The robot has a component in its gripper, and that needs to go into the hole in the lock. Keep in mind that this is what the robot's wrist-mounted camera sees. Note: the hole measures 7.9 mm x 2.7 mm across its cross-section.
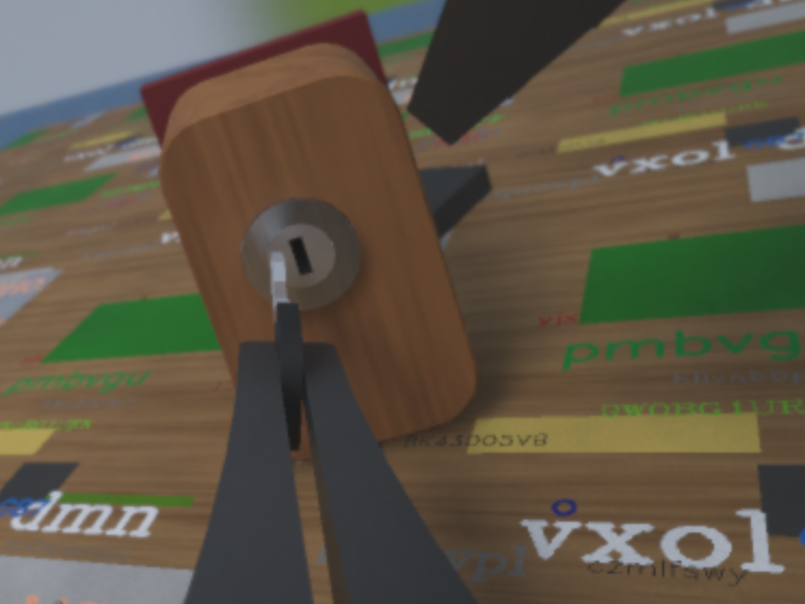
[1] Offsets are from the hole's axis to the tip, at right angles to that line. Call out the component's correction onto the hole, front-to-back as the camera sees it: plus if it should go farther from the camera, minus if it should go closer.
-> +2.4 mm

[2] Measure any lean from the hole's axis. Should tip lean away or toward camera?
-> away

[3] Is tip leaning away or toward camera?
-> toward

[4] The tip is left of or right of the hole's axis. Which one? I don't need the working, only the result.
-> left

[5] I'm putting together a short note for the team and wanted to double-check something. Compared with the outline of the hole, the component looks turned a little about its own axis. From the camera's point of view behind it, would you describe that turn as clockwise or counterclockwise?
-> Clockwise

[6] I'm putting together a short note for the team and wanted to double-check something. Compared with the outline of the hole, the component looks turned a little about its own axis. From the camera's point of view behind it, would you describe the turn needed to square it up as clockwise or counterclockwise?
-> Counterclockwise

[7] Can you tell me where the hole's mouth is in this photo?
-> [300, 256]

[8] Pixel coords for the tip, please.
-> [276, 257]

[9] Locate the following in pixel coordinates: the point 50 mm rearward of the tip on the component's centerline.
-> [290, 402]

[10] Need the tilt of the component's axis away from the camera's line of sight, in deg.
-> 24°

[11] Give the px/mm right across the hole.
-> 5.2

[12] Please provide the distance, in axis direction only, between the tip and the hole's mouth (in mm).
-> 4.6 mm

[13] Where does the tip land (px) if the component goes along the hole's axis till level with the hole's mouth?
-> [275, 248]

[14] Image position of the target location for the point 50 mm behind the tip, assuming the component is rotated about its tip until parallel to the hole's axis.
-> [294, 387]

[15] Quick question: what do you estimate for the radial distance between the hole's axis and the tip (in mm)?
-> 5.2 mm
